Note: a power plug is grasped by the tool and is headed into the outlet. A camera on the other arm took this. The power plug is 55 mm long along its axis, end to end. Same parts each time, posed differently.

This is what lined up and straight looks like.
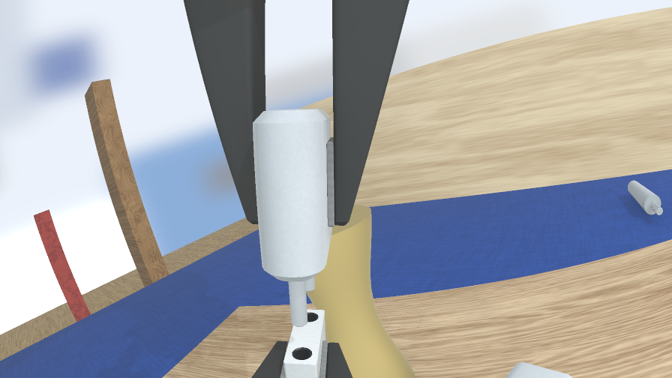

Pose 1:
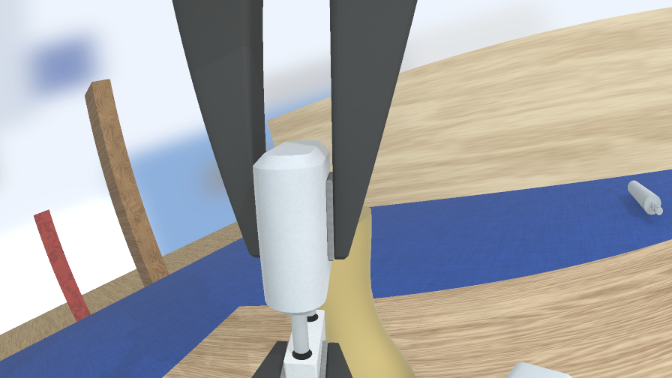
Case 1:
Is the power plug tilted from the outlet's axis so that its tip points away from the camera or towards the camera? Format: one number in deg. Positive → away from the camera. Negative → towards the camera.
0
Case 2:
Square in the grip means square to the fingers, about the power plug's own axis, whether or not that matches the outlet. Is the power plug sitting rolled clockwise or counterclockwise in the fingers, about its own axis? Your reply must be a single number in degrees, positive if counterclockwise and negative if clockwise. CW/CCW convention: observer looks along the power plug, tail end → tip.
0
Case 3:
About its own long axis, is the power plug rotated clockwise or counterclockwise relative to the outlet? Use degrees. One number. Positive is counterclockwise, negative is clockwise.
0
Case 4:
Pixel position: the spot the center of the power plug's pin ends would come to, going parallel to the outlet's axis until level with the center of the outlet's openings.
(306, 334)

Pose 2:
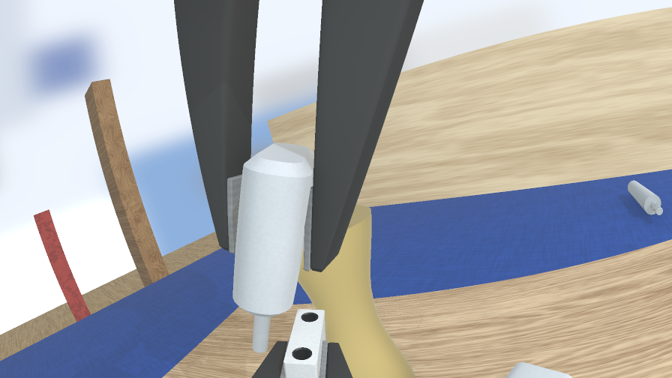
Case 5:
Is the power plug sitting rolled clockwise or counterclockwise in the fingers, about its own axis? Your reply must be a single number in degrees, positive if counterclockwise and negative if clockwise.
20
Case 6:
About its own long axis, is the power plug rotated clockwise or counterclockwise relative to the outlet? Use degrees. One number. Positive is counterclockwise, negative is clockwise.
3
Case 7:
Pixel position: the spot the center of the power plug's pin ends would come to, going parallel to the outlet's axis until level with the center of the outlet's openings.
(265, 333)

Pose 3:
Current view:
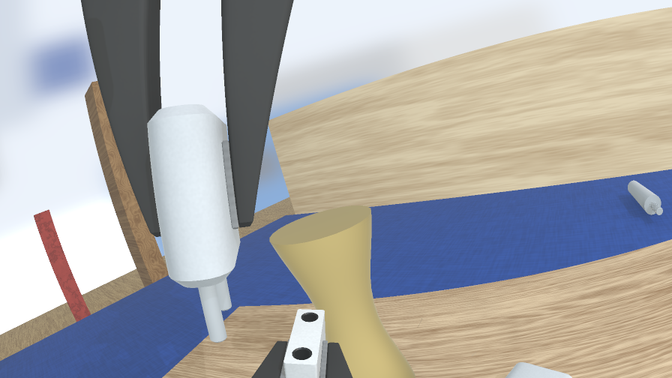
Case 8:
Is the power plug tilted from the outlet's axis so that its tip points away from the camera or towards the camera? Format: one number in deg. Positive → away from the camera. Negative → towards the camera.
-8
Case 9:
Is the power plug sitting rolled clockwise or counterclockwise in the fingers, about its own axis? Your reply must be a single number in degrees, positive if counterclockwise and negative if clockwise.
0
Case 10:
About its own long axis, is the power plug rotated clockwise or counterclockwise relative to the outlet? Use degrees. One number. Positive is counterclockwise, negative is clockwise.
16
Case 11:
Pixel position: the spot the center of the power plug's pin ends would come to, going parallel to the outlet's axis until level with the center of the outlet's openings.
(228, 354)

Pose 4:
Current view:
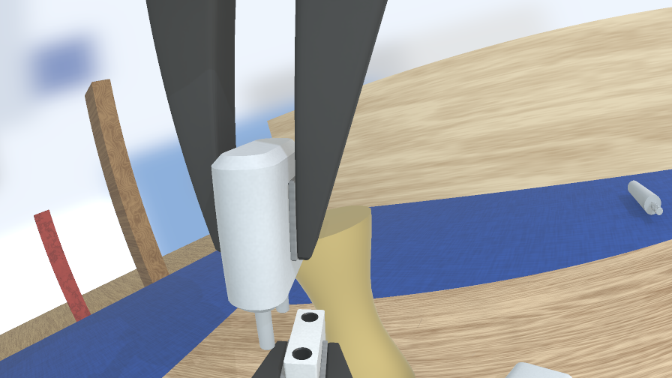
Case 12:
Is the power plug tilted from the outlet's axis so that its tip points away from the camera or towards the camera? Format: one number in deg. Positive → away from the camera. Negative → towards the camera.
1
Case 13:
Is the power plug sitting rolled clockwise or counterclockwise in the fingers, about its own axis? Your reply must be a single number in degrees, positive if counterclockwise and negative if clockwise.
0
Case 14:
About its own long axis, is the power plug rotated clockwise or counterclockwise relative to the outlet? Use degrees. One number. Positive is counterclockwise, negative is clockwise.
-3
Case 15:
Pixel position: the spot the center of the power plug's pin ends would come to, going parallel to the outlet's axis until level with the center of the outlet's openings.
(276, 332)

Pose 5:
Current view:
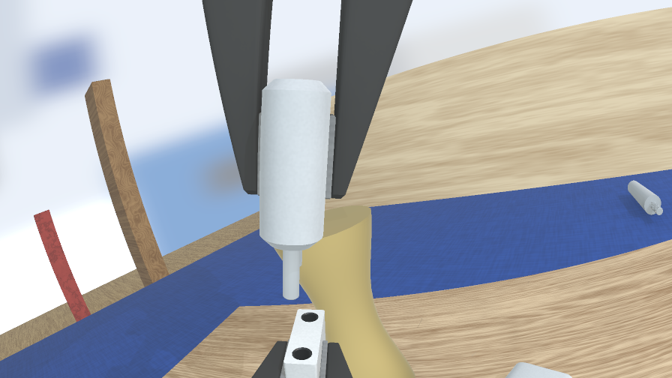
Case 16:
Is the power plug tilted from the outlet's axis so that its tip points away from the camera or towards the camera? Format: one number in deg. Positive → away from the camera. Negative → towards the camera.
1
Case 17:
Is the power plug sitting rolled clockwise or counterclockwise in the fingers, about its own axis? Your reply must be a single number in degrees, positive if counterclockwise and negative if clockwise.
0
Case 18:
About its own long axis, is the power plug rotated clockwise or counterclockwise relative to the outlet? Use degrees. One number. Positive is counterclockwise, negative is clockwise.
6
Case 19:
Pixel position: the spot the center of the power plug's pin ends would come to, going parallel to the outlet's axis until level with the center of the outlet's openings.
(296, 328)

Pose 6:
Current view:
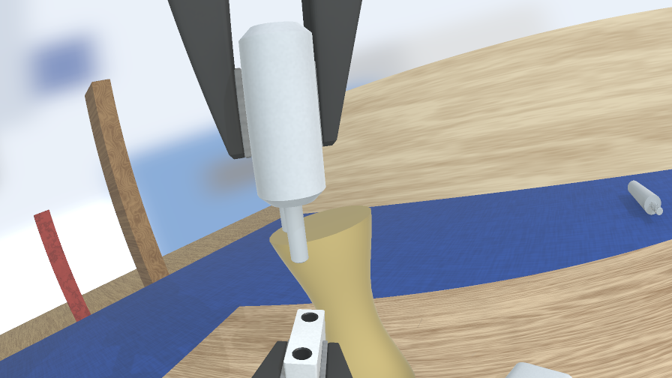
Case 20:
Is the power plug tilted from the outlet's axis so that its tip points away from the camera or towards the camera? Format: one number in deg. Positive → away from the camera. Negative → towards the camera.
4
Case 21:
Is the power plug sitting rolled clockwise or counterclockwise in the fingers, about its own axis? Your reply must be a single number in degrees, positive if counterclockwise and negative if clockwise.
0
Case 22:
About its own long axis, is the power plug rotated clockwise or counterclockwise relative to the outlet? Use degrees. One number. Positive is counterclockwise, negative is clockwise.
17
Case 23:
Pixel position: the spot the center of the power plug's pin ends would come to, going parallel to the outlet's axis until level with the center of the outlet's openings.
(300, 332)

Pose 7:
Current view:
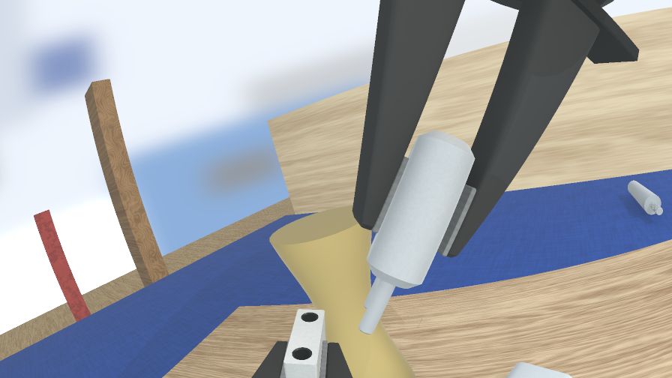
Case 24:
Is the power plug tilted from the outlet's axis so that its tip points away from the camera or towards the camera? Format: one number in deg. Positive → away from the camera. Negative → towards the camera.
-10
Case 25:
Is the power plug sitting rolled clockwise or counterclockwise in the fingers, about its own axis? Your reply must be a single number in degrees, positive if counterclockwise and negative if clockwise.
-21
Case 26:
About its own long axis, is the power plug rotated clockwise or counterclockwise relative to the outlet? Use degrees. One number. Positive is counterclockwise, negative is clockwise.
-8
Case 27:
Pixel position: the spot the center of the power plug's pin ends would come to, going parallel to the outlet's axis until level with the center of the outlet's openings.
(366, 334)
